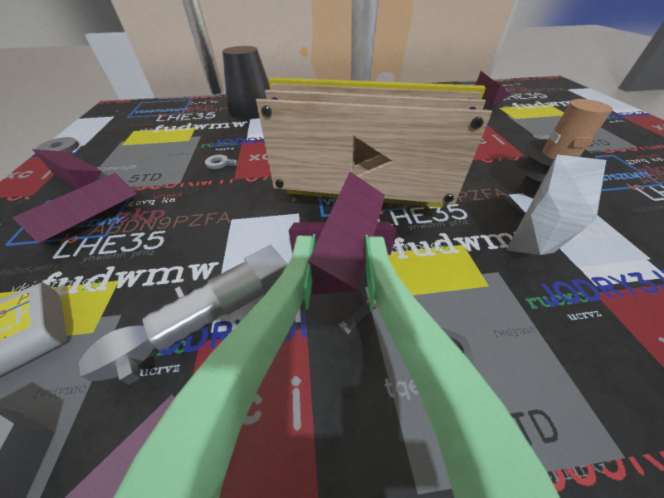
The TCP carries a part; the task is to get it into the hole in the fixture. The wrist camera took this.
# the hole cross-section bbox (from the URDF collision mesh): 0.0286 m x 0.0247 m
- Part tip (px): [361, 191]
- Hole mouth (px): [365, 159]
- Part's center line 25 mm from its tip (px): [350, 218]
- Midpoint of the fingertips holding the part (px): [340, 244]
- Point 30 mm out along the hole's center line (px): [361, 187]
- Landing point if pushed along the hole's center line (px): [364, 168]
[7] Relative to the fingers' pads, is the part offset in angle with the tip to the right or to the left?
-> Right
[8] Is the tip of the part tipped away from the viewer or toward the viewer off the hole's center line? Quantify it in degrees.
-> Toward, 0.7°
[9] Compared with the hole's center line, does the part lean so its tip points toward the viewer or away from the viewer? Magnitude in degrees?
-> Toward, 0.7°
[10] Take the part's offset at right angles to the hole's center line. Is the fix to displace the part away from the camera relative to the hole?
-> No
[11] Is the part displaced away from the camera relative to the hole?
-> Yes
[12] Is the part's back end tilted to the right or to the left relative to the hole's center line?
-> Left
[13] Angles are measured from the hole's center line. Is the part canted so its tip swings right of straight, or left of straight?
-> Right
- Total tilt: 7.2°
